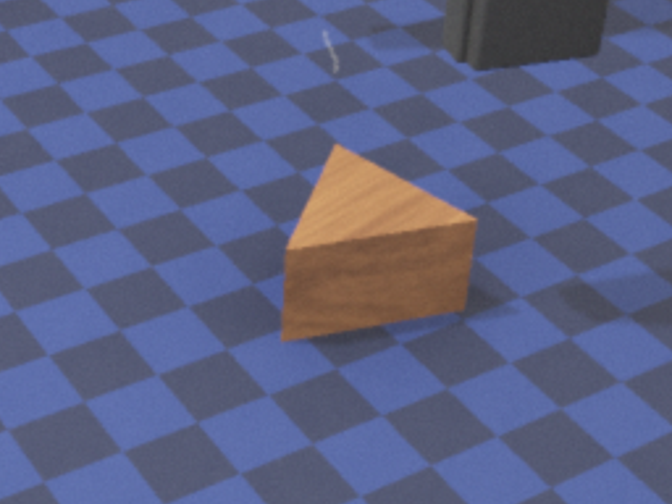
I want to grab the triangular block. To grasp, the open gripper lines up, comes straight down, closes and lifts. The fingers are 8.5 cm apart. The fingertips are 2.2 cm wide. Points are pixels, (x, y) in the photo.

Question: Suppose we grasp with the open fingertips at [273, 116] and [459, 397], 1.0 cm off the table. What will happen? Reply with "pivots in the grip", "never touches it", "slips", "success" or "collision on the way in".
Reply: success
